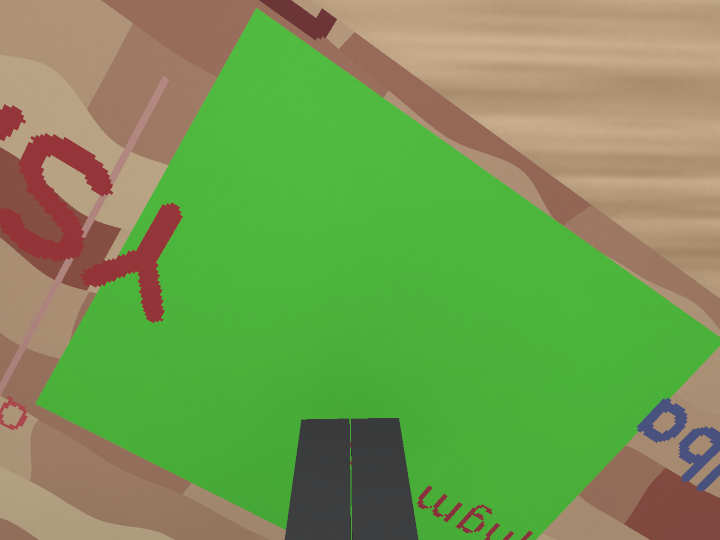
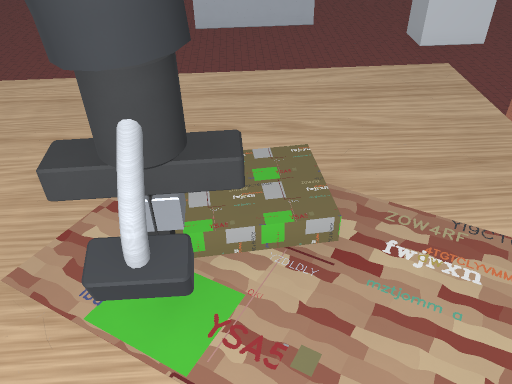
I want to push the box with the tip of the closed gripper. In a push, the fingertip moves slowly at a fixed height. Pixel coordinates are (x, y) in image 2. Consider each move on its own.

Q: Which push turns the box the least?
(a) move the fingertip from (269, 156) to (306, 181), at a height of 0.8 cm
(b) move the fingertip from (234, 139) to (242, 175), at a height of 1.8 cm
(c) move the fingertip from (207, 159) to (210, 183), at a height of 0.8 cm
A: (b)

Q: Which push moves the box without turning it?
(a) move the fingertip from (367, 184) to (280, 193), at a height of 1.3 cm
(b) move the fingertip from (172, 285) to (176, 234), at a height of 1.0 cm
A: (a)

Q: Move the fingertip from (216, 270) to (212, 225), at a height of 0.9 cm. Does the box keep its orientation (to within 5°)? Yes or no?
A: No

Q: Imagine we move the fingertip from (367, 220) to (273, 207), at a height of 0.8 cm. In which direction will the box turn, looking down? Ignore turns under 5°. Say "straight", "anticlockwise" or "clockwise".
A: straight

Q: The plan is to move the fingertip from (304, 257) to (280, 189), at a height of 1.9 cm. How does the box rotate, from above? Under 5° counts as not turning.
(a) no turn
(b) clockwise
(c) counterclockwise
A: c

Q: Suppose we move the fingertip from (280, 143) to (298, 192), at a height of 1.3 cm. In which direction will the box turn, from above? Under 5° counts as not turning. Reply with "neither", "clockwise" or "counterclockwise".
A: clockwise

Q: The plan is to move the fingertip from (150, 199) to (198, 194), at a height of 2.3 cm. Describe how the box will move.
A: It slides along with almost no turn.

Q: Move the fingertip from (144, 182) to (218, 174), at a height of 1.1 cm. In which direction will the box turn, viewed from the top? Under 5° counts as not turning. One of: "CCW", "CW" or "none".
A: CW

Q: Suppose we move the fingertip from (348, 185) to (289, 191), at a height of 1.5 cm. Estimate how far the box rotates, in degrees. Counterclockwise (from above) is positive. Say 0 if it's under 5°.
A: 0
